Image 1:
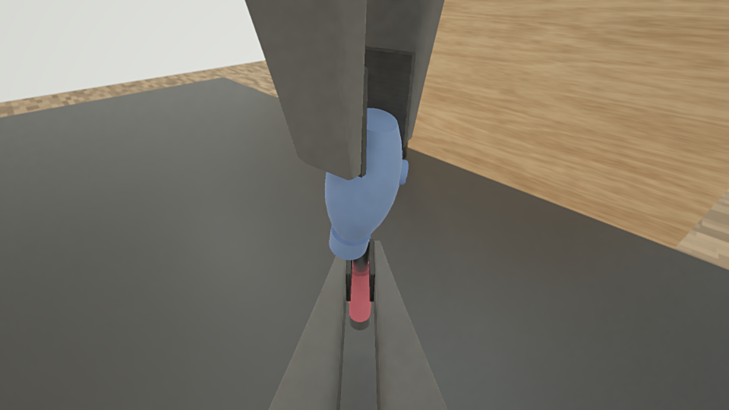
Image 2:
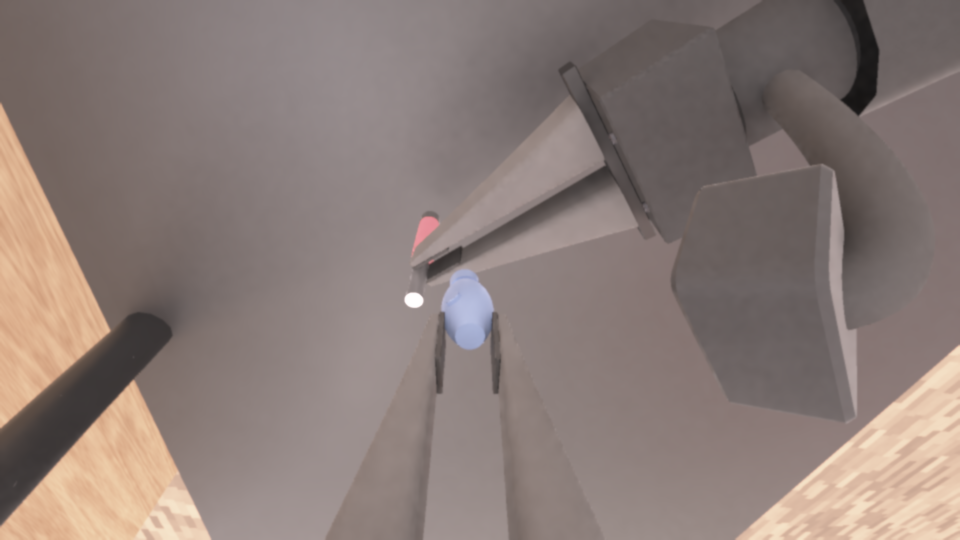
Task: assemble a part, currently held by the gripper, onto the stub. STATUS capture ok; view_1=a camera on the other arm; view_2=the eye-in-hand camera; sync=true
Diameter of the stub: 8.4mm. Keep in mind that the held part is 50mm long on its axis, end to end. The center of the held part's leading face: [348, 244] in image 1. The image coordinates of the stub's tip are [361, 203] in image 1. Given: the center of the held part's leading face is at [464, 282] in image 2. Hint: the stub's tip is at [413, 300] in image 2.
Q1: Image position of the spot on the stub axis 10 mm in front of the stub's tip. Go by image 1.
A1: [361, 184]

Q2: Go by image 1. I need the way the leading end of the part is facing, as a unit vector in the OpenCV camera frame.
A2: [-0.17, 0.67, 0.72]

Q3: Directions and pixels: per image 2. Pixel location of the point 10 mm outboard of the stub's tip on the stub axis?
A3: [411, 313]

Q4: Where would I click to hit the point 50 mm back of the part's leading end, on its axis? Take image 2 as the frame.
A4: [470, 336]

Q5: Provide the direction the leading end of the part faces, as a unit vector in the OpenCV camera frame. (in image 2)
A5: [-0.08, -0.34, 0.94]

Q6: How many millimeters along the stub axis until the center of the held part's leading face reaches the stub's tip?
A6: 2 mm

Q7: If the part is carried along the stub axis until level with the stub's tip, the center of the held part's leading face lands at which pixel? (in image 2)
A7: [464, 280]

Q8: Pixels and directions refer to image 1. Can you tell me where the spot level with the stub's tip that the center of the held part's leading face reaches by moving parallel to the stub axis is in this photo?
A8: [348, 247]

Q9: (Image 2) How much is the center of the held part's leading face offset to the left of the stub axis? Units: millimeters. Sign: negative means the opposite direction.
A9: -23

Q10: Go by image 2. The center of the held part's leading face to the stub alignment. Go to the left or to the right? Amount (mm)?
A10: Left, 23 mm

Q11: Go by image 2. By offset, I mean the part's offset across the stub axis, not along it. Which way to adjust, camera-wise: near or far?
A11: Far.

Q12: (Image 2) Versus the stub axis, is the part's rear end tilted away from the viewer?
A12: No

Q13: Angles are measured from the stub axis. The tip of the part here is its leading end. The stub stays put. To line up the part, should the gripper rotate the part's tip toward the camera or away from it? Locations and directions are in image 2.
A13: Rotate the tip 13° toward the camera.
